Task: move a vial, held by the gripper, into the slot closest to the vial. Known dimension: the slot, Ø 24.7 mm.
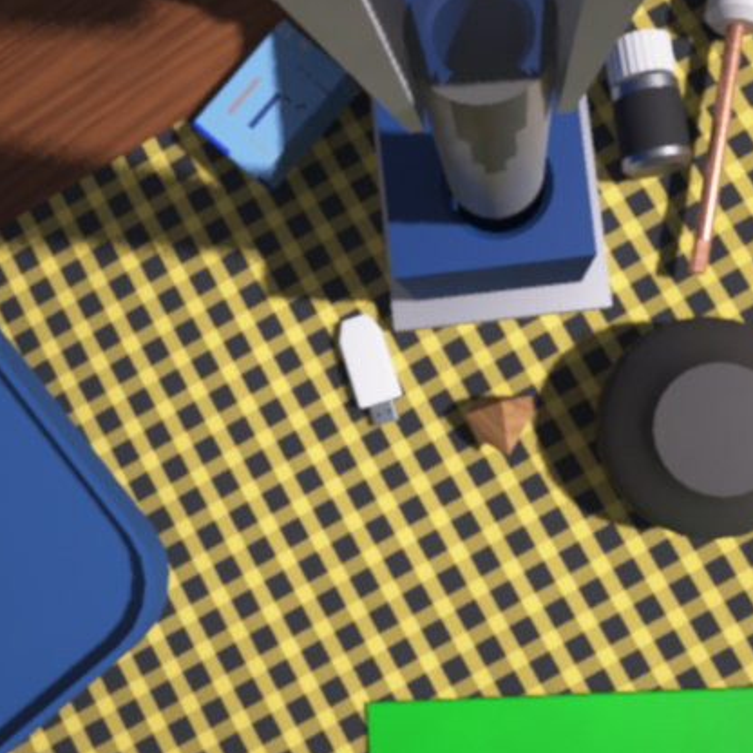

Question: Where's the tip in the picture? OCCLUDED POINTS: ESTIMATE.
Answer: (495, 171)
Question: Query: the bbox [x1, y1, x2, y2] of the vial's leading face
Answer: [452, 129, 538, 213]
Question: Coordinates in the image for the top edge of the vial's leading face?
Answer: (495, 129)
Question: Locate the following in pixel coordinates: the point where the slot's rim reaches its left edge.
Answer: (447, 184)
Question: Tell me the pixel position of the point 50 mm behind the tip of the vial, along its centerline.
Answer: (488, 101)
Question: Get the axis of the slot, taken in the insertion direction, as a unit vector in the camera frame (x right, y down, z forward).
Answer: [0.08, 0.07, 0.99]
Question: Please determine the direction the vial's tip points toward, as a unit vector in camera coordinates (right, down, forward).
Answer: [0.08, 0.07, 0.99]
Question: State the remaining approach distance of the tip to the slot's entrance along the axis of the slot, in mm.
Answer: Can't tell exactly when looking along the axis: probably 0 to 20 mm. A side view would settle it.
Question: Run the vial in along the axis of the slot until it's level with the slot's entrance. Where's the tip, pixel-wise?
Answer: (496, 180)
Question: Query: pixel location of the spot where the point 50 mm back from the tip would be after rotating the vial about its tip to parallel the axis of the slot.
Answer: (488, 101)
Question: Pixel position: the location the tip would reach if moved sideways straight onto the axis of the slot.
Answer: (495, 174)
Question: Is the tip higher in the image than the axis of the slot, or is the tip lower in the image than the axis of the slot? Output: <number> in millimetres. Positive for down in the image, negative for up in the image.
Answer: -0.8
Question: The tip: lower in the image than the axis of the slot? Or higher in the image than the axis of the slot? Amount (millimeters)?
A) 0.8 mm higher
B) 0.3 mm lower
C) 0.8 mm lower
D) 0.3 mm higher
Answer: A
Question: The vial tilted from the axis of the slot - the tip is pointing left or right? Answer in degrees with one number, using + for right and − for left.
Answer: 0
